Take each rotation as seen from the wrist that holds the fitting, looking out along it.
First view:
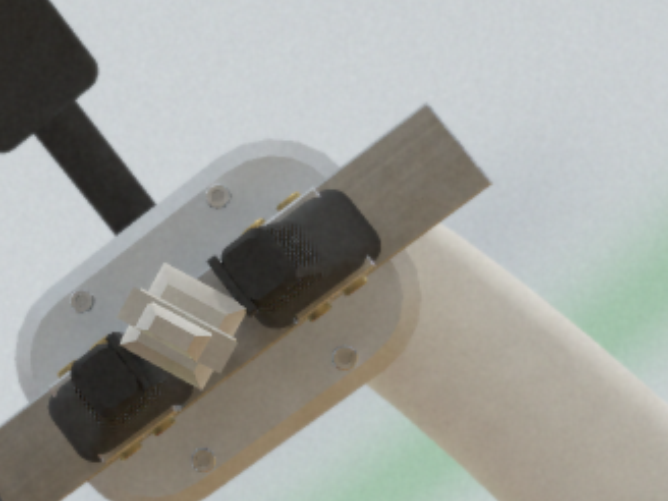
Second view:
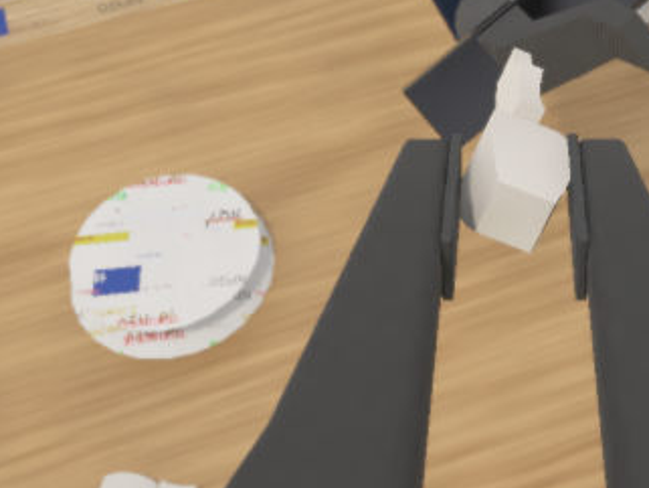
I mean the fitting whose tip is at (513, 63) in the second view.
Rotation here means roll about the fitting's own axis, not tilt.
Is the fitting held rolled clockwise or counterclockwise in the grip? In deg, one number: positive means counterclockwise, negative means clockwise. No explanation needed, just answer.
-24

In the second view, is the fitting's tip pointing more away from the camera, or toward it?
Away

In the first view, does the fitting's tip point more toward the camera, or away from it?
Toward
